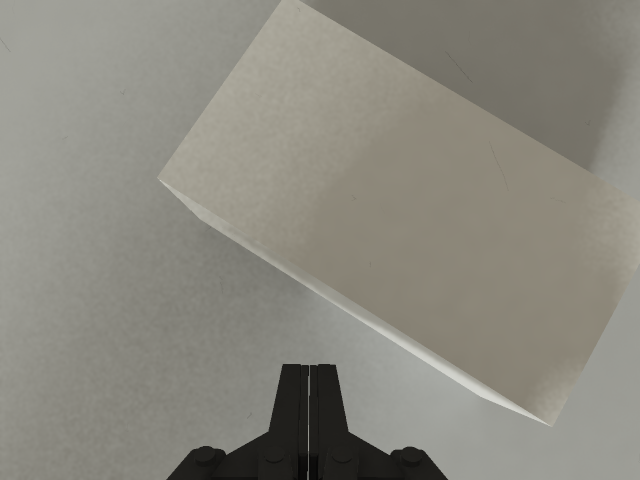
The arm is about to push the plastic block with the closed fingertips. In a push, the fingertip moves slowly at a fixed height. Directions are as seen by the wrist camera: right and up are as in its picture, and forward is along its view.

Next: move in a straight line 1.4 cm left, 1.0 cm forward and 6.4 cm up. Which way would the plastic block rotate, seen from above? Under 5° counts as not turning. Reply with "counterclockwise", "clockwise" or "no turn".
clockwise
